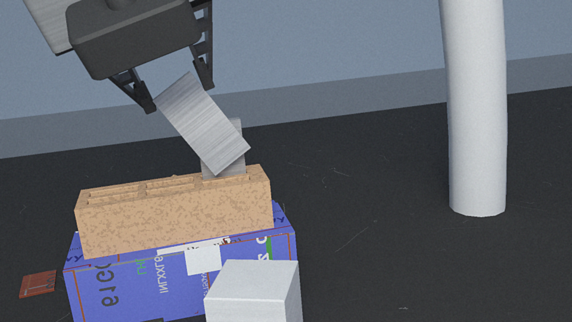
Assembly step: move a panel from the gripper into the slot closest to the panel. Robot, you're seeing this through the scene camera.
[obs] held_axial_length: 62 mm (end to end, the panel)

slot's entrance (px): (226, 180)
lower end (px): (232, 160)
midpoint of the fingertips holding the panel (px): (180, 98)
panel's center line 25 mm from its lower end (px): (208, 131)
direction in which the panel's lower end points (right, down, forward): [0.59, 0.75, 0.30]
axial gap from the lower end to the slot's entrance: 12.5 mm
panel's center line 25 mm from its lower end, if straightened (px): (228, 123)
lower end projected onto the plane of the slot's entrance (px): (234, 178)
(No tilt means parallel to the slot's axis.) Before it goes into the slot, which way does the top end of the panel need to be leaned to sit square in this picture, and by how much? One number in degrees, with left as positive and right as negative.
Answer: -32°
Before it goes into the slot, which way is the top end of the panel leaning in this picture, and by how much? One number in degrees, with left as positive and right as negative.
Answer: 32°
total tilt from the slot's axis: 32°
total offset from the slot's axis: 5.8 mm
